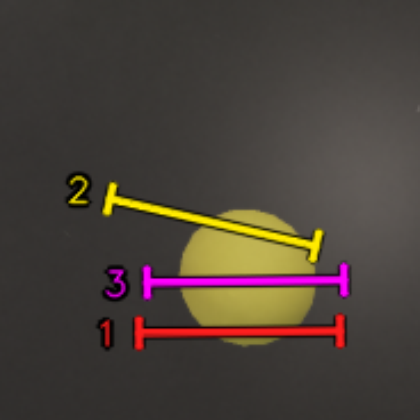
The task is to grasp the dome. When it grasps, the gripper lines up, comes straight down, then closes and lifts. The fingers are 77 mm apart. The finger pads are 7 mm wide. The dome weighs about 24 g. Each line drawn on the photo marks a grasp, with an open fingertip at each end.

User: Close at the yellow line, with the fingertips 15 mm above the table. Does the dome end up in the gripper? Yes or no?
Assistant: No
